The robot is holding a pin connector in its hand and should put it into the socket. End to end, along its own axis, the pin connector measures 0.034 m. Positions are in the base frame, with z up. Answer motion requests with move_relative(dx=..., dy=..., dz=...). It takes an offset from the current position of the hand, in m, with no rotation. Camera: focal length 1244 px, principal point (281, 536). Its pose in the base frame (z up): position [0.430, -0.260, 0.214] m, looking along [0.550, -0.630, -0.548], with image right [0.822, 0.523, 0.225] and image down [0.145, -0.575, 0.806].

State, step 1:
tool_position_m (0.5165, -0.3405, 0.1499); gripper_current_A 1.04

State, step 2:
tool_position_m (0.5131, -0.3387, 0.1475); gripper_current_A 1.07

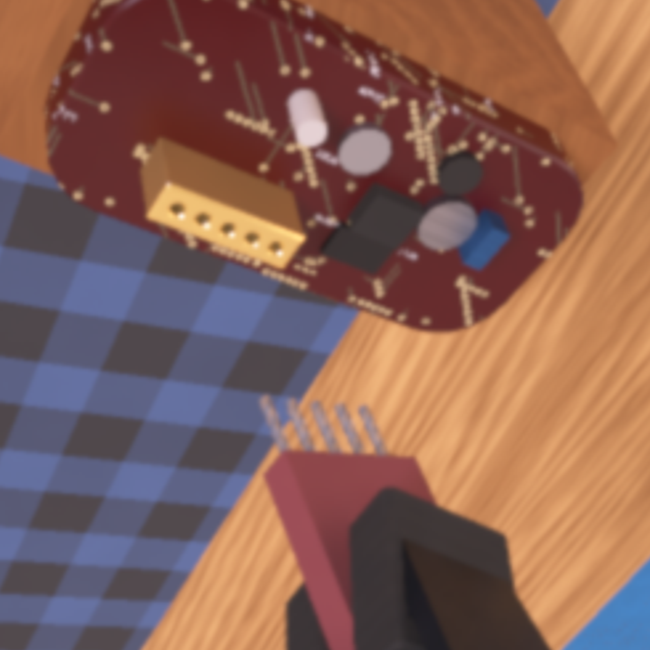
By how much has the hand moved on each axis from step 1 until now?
(-0.0034, 0.0018, -0.0024)

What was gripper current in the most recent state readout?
1.07 A

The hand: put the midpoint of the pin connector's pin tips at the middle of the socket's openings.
move_relative(dx=-0.0051, dy=-0.0001, dz=-0.0273)

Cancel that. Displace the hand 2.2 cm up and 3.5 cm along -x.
move_relative(dx=-0.0350, dy=0.0000, dz=0.0220)
